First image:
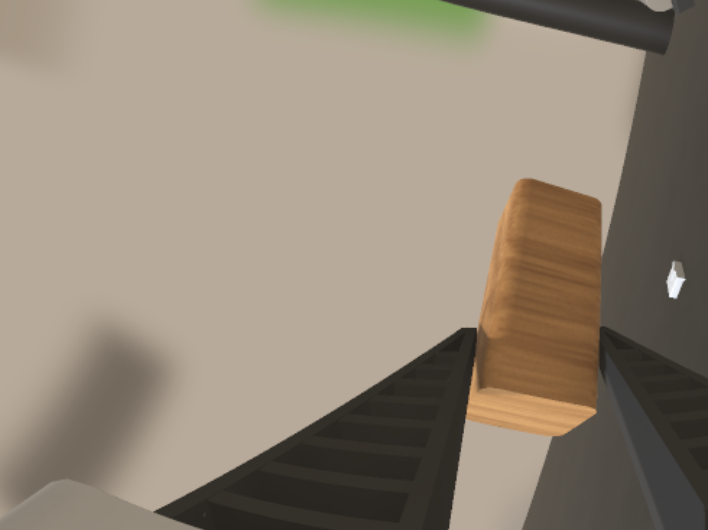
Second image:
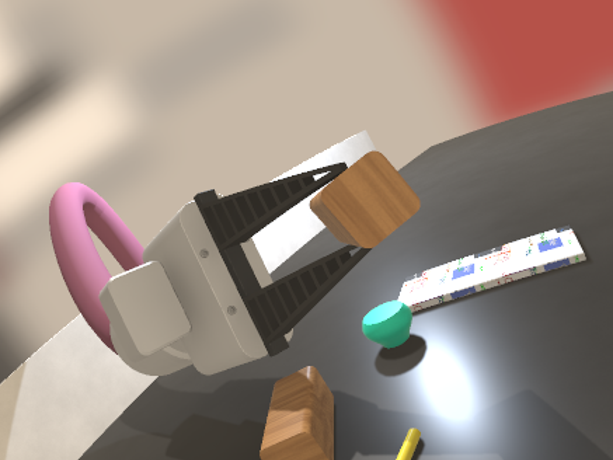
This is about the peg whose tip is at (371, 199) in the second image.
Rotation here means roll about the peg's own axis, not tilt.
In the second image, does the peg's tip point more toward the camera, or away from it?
Toward
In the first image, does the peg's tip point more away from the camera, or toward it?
Away
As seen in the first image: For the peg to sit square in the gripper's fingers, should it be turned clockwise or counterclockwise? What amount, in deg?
16.7° counterclockwise
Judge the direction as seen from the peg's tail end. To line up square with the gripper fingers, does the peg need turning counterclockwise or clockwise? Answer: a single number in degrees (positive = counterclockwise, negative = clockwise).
16.7
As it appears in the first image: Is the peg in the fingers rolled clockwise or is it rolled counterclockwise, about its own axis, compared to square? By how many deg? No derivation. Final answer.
16.7° clockwise
